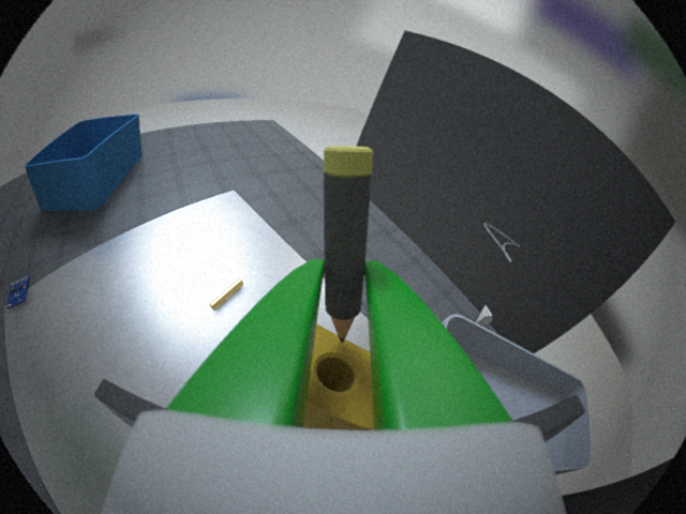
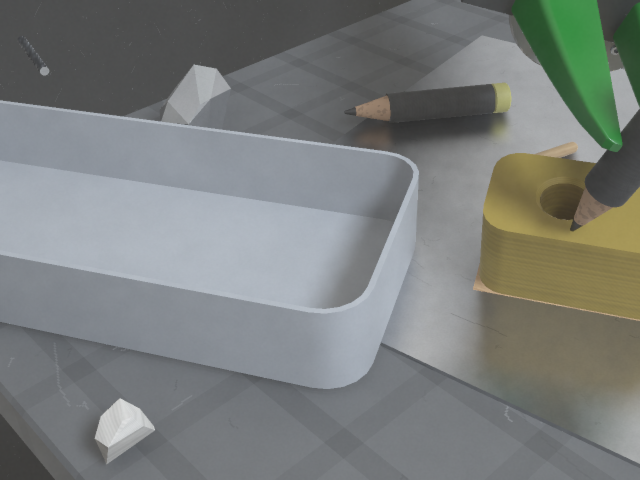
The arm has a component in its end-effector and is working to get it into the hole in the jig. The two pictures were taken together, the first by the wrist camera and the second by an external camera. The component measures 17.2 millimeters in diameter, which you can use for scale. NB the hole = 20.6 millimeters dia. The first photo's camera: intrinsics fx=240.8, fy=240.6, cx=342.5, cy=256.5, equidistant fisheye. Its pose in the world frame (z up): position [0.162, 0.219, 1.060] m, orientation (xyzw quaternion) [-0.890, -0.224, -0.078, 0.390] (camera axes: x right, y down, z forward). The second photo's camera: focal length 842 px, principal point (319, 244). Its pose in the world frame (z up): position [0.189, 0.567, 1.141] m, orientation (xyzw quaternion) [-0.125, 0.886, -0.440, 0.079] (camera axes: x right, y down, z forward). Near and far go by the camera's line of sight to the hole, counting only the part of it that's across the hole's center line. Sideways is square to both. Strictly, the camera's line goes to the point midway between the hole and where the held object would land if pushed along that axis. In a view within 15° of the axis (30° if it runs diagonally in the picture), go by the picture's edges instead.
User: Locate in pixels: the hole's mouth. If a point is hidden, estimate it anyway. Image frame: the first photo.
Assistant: (337, 372)
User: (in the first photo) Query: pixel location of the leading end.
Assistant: (341, 341)
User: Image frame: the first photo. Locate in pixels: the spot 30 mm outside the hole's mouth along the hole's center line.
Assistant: (364, 339)
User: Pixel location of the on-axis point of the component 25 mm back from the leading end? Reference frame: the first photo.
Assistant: (343, 308)
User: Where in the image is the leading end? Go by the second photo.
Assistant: (571, 229)
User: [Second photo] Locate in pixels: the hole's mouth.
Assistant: (566, 197)
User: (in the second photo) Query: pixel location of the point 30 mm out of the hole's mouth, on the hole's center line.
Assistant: (575, 144)
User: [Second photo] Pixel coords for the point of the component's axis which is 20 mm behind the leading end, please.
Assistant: (598, 198)
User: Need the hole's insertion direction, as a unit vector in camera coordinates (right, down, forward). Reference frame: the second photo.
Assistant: [0.11, 0.64, 0.76]
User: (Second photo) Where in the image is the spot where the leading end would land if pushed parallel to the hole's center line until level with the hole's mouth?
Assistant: (571, 232)
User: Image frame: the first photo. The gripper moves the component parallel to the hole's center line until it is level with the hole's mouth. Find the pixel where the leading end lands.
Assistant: (340, 343)
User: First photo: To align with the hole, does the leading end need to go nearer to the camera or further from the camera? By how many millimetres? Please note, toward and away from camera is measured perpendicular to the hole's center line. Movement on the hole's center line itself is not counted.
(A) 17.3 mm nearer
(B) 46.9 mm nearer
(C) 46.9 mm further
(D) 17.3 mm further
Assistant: A
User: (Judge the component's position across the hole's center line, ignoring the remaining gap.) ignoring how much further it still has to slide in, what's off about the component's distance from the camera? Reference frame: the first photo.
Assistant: it's too far
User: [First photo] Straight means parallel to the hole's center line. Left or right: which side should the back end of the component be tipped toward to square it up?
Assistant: Right
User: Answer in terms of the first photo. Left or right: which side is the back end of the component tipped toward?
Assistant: Left
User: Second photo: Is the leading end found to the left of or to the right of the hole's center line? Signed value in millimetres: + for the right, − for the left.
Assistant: 4.3
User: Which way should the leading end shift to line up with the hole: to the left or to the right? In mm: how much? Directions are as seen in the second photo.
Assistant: 4.3 mm left
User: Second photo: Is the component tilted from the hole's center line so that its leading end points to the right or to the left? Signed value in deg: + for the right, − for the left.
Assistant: -21.5
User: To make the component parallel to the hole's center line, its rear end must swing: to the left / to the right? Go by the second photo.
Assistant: left
